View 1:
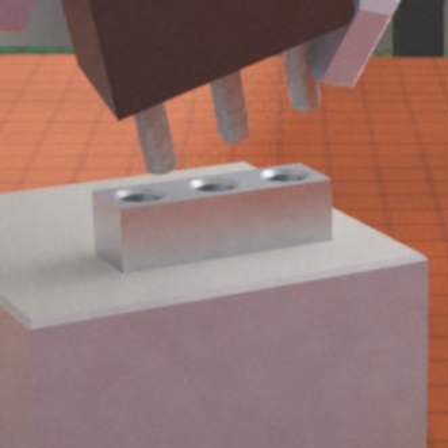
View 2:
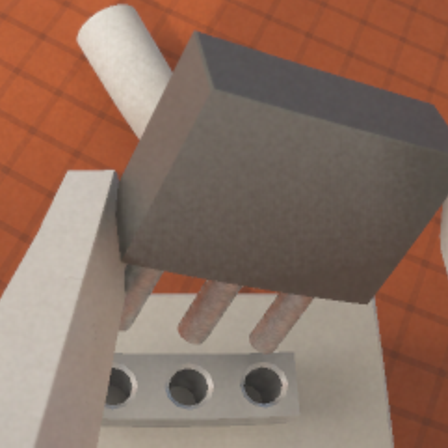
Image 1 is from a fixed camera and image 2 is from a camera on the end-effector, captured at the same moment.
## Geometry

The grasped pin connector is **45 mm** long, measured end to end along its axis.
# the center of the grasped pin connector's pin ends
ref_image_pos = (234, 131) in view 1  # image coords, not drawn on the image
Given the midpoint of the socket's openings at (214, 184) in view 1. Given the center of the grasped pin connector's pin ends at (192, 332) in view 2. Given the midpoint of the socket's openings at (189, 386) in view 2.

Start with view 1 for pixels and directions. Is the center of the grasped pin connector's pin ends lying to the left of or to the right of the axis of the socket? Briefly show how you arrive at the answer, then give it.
Bottom at (234, 131), socket at (214, 184)
Gap along the axis ≈ 9.8 mm
Pushed straight in, it lands at (235, 195)
Its miss has a component of 21.3 px to the right
Scale that way ≈ 6.69 px/mm
Offset = 21.3 / 6.69 = 3.2 mm
So: right
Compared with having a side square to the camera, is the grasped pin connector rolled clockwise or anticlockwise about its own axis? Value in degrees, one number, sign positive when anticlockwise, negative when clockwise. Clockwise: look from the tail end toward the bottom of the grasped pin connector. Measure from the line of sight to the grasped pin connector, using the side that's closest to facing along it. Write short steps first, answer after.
Across its bottom, its midline runs from (147, 169) to (317, 95)
Square to the camera, that would run from (138, 146) to (328, 117)
So it's rolled about 21° anticlockwise
So: 21
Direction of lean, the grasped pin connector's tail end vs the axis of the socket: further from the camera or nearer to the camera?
nearer
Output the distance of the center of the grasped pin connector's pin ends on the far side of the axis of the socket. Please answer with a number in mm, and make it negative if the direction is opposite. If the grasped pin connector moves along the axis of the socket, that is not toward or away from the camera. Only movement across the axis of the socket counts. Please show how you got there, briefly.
View 1: bottom at (234, 131), socket at (214, 184)
View 2: bottom at (192, 332), socket at (189, 386)
Let g be the gap along the axis, d the offset away from view 1's camera, and s the offset to the right in view 1
s ≈ 3.2 mm
In view 1 it looks 7.9 mm out along the axis: 0.96 g + 0.27 d = 7.9
In view 2 it looks 7.2 mm out along the axis: 0.21 g - 0.96 d - 0.17 s = 7.2
Solving: g = 9.9 mm, d = -5.9 mm
So: -5.9
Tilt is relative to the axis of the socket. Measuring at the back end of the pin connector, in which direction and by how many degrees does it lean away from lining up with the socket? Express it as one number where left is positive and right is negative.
+6°
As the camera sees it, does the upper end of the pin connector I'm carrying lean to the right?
No
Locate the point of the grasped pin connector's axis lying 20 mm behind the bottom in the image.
(216, 31)
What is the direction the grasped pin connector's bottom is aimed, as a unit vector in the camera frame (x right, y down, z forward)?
[-0.03, 0.62, 0.79]
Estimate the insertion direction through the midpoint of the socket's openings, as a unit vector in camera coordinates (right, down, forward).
[-0.04, 0.94, 0.34]
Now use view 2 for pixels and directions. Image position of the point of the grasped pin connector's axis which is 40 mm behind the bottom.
(319, 131)
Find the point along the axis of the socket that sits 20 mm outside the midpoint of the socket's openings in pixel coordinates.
(205, 361)
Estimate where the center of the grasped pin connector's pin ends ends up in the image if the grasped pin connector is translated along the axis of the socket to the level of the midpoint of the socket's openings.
(184, 346)
